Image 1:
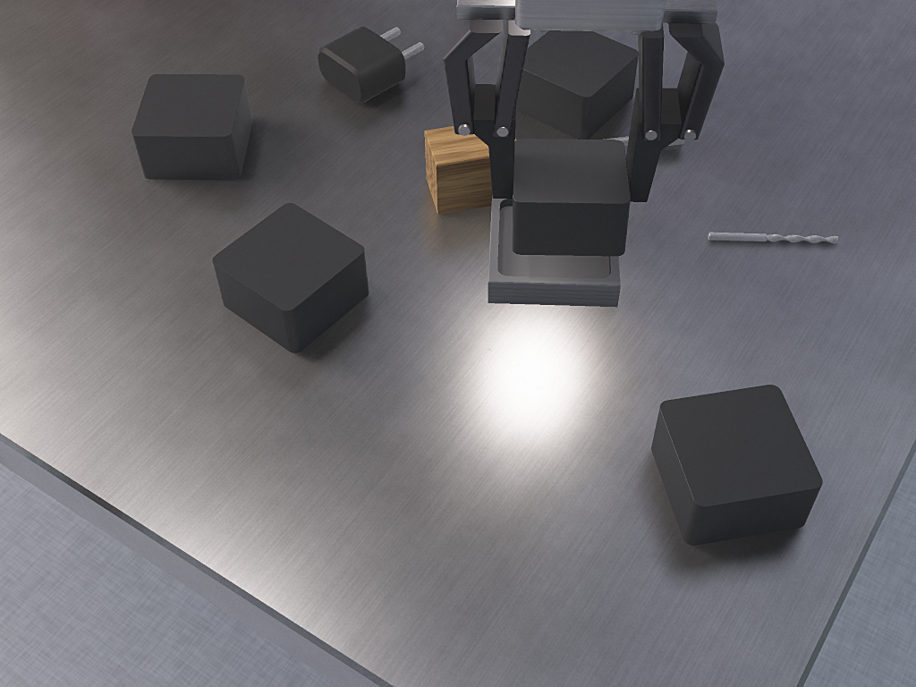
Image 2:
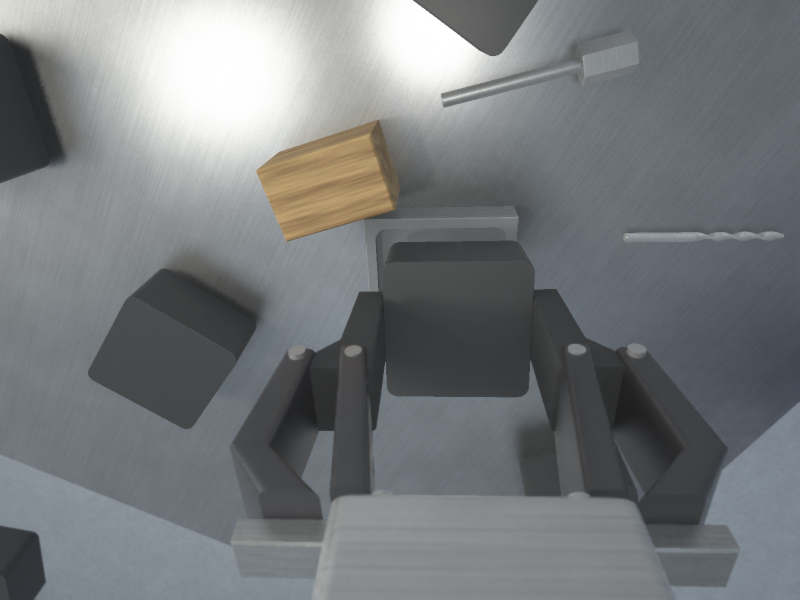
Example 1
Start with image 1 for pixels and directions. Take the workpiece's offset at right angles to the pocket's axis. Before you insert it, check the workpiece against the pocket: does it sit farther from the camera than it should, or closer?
Closer

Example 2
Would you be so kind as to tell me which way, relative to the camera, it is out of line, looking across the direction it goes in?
Toward the camera

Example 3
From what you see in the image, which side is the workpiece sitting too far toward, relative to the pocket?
The right

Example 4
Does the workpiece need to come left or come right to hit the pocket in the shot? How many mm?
Left, 5.2 mm

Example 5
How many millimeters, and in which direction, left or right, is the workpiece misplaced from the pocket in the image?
5.2 mm, right

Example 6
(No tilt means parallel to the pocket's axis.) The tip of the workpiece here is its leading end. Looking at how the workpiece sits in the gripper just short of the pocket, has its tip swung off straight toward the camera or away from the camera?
Its tip has swung 7° toward the camera.

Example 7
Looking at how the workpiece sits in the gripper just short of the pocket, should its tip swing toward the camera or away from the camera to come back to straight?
Its tip should swing 7° away from the camera.

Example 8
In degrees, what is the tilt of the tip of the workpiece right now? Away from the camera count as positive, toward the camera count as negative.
-7°
